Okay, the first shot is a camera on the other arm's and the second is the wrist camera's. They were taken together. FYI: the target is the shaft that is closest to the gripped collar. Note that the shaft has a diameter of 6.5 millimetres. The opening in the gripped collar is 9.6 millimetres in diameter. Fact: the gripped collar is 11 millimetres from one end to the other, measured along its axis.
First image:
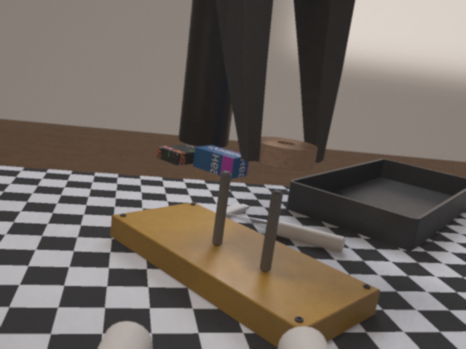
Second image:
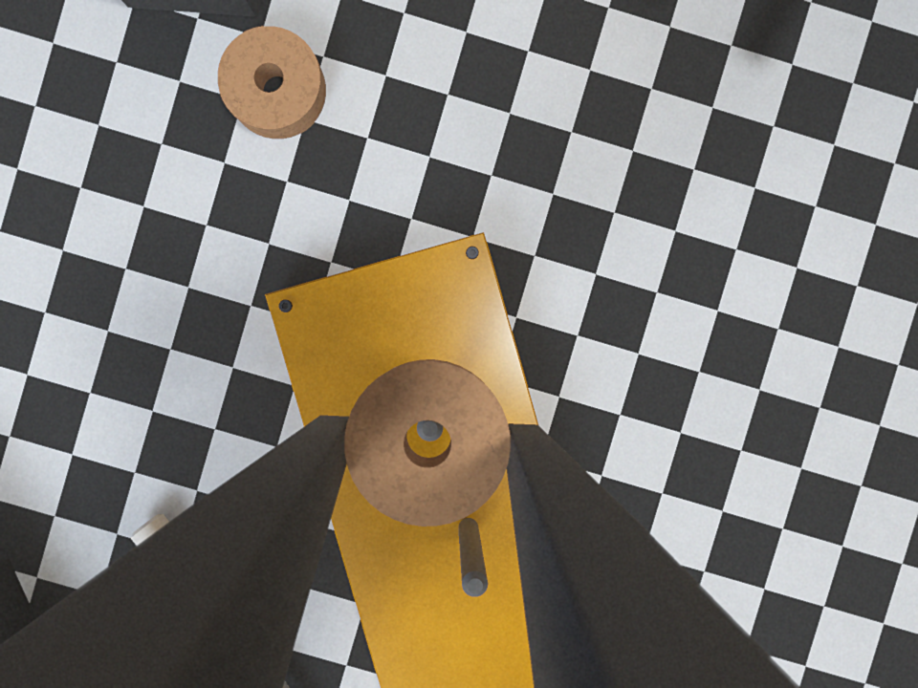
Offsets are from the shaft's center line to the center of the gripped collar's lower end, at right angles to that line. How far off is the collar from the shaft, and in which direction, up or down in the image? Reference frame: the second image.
1.0 mm up
